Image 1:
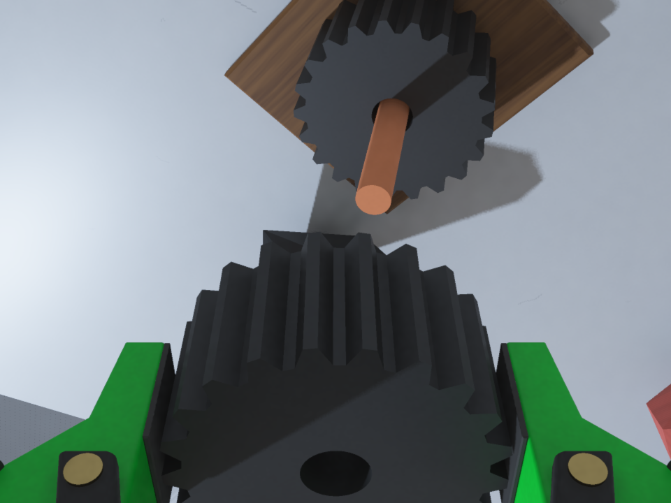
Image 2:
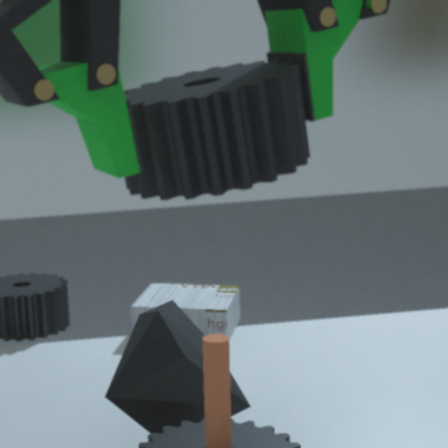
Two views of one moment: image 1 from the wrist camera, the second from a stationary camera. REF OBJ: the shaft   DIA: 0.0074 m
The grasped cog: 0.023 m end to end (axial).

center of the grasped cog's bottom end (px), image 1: (335, 352)
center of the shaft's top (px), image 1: (373, 200)
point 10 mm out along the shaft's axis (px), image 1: (366, 229)
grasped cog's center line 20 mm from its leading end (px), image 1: (335, 453)
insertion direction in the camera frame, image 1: [0.17, -0.62, 0.77]
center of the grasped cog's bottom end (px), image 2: (216, 171)
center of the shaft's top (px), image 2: (215, 338)
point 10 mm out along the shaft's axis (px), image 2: (215, 303)
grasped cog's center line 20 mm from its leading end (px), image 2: (204, 95)
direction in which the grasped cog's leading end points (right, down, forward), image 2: [0.21, 0.92, 0.32]
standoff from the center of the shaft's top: 47 mm
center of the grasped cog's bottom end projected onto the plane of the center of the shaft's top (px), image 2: (220, 341)
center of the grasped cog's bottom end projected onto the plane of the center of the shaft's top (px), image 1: (374, 187)

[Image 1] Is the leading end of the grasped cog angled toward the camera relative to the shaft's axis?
no

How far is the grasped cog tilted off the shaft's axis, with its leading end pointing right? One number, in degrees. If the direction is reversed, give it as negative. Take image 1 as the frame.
-9

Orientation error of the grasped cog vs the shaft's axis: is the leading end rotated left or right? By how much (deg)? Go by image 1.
left, 9 degrees

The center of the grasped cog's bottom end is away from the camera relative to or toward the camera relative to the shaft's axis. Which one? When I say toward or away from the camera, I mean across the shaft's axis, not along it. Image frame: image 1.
toward

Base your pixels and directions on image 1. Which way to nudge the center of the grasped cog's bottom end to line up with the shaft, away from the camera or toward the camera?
away

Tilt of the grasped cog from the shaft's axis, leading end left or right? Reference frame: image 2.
right

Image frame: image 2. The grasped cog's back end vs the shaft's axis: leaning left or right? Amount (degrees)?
left, 8 degrees
